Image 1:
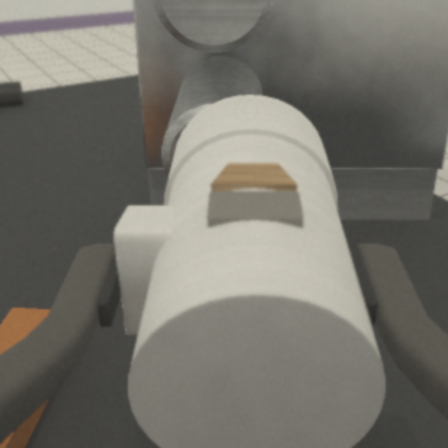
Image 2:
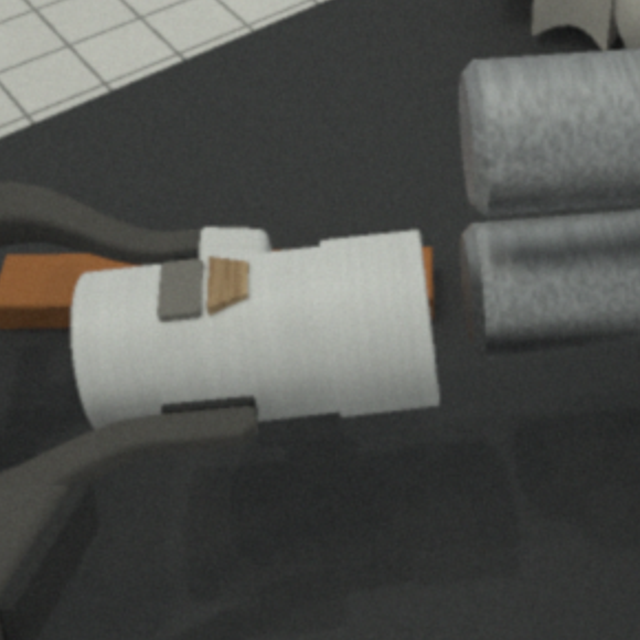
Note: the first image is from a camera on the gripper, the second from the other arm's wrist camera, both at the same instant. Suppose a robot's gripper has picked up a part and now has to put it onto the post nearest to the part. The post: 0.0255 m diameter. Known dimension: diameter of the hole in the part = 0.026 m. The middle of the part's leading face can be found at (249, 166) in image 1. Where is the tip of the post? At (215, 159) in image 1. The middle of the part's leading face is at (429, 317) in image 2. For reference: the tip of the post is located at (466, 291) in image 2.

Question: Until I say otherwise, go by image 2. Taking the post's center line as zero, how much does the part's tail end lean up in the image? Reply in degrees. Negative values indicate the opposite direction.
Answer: -2
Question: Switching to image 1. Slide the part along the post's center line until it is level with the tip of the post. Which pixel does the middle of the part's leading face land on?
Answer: (248, 152)
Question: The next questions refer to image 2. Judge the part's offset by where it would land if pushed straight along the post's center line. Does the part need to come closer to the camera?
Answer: No.
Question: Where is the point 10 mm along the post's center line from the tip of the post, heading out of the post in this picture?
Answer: (414, 295)
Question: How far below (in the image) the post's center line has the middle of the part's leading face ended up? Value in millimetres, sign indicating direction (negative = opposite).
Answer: 4
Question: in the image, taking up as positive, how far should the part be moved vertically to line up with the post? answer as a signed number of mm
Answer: +4 mm
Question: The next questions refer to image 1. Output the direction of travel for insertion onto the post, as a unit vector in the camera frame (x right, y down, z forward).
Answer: [0.00, -0.41, 0.91]
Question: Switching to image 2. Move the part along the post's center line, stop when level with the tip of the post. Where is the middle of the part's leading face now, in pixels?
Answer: (471, 314)
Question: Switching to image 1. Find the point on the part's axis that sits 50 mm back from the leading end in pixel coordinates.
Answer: (254, 334)
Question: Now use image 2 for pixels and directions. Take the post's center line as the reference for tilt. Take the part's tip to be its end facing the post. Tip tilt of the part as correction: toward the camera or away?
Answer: As correction, the tip should be tilted 2° away from the camera.
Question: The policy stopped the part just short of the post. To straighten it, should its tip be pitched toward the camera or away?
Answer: Its tip should be pitched away from the camera.
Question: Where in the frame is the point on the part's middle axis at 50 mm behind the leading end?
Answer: (155, 349)
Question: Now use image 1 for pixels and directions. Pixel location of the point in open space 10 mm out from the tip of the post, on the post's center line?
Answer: (214, 178)
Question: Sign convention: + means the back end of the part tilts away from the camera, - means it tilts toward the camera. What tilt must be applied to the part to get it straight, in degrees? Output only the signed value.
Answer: -3
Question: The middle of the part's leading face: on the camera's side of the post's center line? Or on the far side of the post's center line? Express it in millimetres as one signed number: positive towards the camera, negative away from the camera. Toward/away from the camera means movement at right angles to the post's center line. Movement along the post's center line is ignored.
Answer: 2
